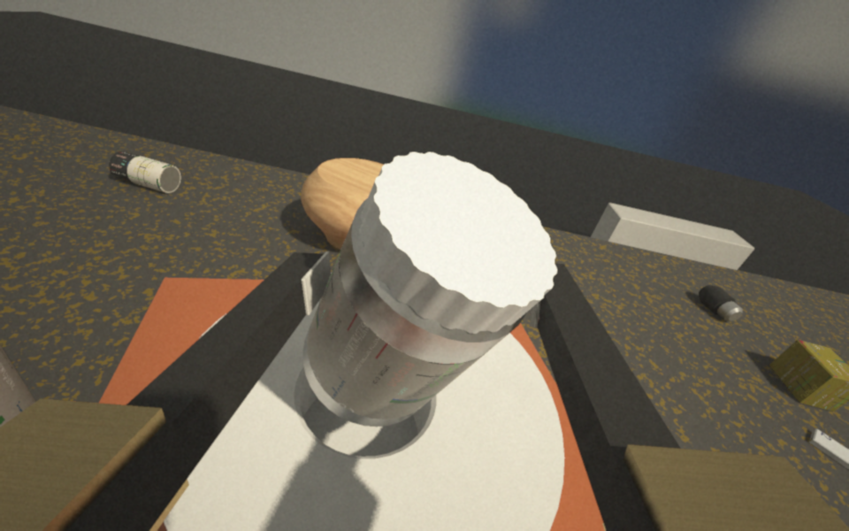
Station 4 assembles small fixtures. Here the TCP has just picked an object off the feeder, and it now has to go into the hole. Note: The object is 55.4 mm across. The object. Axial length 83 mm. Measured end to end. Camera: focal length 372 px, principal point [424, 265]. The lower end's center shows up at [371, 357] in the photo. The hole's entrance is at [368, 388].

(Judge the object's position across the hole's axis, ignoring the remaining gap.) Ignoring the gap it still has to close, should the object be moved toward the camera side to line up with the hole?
No
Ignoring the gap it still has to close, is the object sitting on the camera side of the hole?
Yes
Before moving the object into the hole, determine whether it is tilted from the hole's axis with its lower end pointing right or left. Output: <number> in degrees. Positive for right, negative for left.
-13
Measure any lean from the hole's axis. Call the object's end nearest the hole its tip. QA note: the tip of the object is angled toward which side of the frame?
Left
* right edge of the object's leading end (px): [428, 373]
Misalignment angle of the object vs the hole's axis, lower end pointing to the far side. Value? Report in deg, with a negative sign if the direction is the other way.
13
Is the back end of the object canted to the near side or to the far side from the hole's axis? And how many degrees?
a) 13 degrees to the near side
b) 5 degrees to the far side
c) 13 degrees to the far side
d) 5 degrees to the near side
a
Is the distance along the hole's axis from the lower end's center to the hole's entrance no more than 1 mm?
no
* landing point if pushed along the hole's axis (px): [365, 391]
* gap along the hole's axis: 22.2 mm
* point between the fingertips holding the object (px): [425, 271]
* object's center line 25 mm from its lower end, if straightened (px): [379, 312]
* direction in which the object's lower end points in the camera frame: [-0.41, 0.60, 0.69]
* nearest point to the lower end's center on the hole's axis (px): [374, 355]
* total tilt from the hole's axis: 18 degrees
